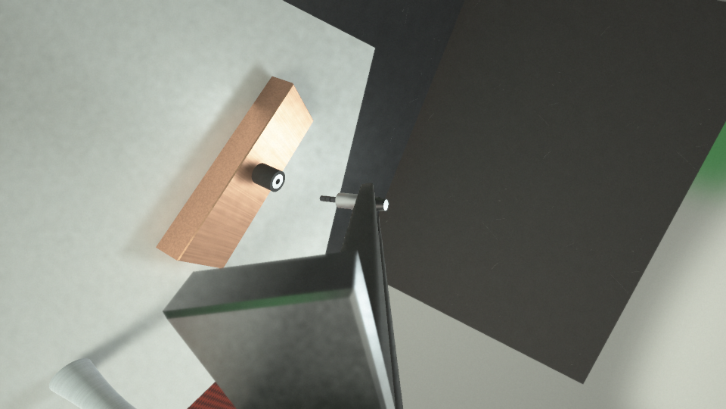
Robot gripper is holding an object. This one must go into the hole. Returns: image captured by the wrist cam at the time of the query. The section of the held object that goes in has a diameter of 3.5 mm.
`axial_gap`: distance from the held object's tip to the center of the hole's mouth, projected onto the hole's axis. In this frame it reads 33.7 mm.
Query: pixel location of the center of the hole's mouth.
x=277, y=181

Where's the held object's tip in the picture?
x=320, y=198

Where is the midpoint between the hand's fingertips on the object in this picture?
x=370, y=201

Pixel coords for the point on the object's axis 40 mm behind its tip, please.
x=378, y=204

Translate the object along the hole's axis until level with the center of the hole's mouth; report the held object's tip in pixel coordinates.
x=277, y=178

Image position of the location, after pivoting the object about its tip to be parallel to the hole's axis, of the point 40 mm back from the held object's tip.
x=378, y=224

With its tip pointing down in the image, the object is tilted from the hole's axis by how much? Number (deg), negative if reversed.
15

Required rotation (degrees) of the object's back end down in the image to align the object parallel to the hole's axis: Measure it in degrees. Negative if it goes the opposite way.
15

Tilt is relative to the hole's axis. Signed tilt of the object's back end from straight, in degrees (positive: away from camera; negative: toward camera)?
-14°

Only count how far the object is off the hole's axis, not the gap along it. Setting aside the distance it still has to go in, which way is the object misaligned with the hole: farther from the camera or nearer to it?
Nearer

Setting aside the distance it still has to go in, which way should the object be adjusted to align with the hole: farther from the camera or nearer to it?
Farther
